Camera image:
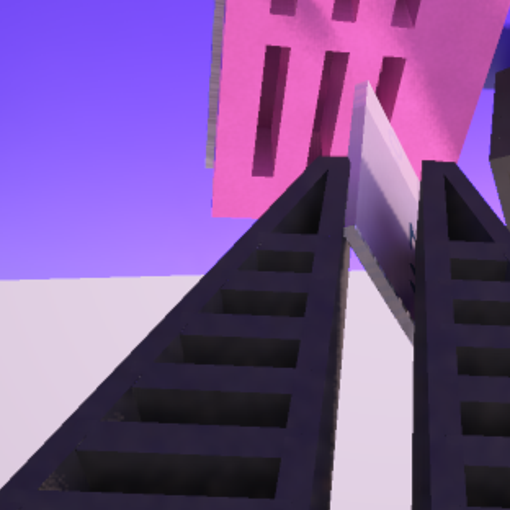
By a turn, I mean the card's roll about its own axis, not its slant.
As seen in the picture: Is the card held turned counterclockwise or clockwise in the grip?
counterclockwise
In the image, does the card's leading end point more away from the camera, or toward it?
away
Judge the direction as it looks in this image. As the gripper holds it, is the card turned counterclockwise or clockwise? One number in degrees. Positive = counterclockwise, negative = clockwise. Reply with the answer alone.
25
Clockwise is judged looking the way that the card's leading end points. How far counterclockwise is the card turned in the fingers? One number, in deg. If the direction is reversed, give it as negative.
25
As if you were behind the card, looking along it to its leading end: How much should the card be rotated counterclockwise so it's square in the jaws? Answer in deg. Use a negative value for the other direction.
-25
